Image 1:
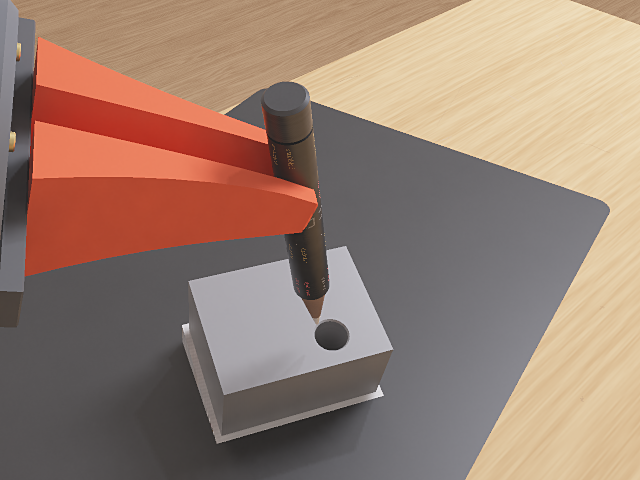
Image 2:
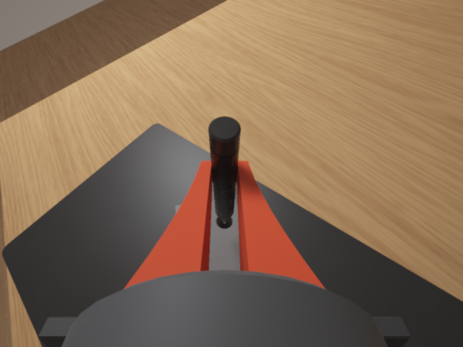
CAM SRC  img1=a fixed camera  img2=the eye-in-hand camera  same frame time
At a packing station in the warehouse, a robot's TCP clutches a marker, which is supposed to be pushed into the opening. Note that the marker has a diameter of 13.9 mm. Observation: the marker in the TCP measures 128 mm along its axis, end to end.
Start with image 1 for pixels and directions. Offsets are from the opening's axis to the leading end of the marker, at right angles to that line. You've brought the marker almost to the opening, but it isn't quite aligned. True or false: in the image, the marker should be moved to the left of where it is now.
False
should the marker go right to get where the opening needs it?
yes
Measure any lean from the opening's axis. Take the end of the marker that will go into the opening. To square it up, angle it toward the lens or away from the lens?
Toward the lens
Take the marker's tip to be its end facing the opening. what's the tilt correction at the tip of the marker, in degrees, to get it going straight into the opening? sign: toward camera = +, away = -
+3.5°
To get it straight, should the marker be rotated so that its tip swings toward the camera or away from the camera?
Toward the camera
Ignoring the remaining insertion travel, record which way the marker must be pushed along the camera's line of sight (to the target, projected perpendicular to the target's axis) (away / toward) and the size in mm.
Away, 2.7 mm
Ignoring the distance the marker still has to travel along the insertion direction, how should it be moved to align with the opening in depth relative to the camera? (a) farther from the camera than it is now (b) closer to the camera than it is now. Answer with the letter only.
a
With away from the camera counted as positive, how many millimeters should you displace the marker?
2.7 mm
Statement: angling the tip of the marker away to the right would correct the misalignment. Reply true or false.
false
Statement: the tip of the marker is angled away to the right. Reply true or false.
true
